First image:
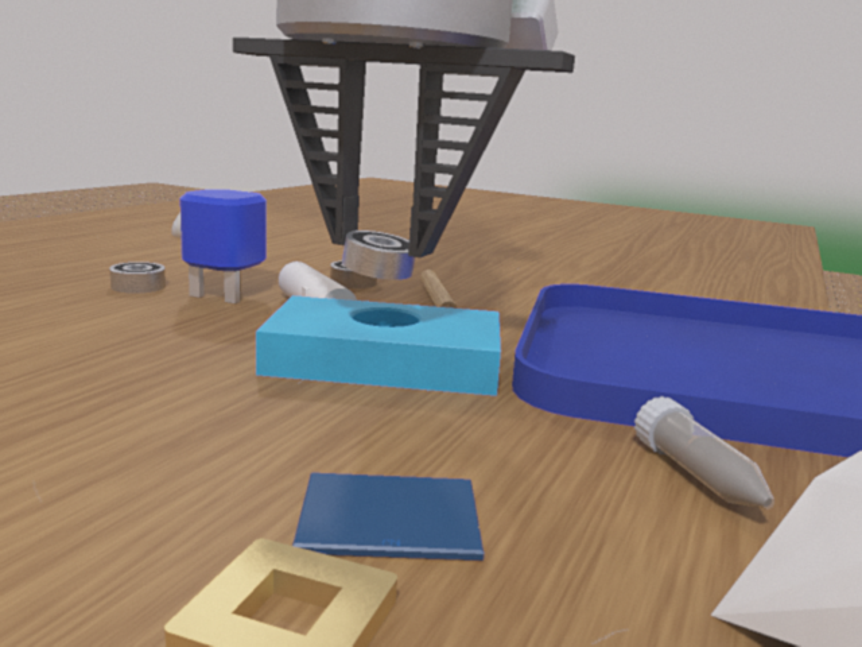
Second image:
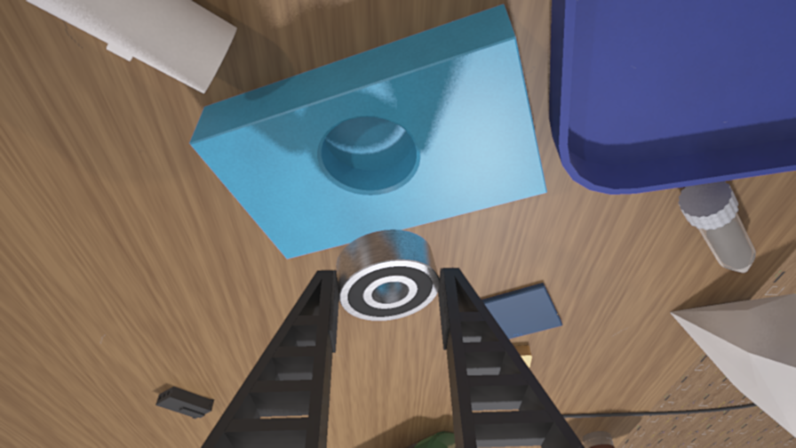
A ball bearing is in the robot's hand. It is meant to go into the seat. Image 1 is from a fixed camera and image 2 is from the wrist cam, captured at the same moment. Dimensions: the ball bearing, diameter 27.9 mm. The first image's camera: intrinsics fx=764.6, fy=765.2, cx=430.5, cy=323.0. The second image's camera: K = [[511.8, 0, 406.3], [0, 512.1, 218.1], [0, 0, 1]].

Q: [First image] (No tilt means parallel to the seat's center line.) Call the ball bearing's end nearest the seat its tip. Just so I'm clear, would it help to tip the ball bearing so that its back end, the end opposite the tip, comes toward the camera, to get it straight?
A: No
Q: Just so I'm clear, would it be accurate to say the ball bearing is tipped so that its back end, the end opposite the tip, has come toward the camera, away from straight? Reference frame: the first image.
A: Yes
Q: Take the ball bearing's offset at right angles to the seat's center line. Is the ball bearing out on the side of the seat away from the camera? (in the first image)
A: No
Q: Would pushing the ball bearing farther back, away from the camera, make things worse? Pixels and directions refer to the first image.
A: No
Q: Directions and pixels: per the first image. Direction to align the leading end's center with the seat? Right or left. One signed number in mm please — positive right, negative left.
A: 4.4
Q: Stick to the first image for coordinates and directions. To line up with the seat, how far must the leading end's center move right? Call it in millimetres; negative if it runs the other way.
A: 4.4
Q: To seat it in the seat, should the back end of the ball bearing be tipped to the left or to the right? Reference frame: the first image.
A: left
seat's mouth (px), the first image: (386, 316)
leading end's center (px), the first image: (377, 267)
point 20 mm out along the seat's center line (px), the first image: (388, 270)
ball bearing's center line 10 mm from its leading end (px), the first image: (382, 242)
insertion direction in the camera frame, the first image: [-0.06, 0.96, 0.28]
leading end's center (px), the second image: (384, 262)
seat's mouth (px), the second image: (369, 158)
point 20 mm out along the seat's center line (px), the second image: (367, 207)
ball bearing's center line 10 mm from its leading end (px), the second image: (390, 290)
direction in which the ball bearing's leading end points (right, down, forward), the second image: [-0.18, -0.72, 0.67]
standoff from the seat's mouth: 24.8 mm
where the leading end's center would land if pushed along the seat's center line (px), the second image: (384, 201)
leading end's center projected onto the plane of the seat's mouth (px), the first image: (374, 328)
